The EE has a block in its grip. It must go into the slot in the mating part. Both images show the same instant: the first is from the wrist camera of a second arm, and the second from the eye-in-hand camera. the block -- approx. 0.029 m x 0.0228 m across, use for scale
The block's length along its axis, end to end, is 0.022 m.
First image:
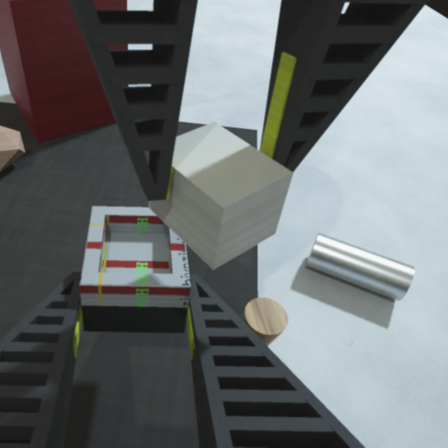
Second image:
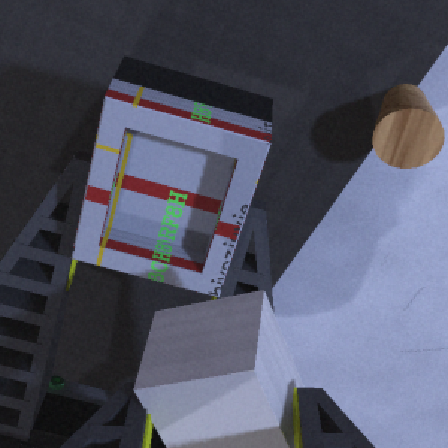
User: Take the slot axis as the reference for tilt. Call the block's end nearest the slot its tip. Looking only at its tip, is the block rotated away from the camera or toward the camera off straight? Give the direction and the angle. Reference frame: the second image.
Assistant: Toward the camera, 4.6°
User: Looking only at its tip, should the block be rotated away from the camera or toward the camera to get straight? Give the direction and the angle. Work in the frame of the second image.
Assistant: Away from the camera, 4.6°
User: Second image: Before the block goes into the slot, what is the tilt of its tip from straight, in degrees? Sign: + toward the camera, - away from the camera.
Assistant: +4.6°
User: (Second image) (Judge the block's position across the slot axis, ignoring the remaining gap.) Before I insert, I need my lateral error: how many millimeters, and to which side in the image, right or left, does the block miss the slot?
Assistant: 19 mm, right
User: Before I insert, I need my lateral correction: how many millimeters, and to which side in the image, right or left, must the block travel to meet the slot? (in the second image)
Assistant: 19 mm, left
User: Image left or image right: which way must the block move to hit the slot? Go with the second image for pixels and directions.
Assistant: Image left
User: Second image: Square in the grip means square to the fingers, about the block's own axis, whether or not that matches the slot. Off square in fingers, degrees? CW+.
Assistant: -20.9°
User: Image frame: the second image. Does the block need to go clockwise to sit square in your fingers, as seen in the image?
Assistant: Yes
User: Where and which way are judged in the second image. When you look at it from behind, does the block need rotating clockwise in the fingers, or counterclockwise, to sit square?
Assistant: clockwise
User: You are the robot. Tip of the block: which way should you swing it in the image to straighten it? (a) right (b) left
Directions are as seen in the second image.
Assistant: b
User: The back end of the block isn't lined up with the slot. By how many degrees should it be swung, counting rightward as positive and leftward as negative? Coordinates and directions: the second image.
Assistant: +2.2°
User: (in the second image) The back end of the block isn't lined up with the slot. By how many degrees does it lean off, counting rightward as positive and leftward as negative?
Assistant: -2.2°
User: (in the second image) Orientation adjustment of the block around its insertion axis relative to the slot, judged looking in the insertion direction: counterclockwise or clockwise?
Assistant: clockwise
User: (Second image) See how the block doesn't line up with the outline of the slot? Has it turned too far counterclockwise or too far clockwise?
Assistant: counterclockwise
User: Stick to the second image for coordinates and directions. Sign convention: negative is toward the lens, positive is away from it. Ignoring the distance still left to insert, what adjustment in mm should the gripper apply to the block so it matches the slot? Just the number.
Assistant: -18
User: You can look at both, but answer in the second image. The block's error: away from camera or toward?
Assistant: Away from the camera.
